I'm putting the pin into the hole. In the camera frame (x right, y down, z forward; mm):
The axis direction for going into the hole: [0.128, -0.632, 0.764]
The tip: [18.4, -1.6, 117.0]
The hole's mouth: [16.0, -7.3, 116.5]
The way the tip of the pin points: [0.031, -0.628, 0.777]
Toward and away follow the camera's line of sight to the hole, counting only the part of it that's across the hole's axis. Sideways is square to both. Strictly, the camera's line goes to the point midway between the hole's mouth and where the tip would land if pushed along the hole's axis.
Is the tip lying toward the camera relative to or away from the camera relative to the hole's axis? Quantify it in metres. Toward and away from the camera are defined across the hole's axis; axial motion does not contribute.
Away, 0.0050 m
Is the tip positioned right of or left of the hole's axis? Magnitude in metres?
Right, 0.0024 m
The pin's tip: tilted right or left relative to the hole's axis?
Left
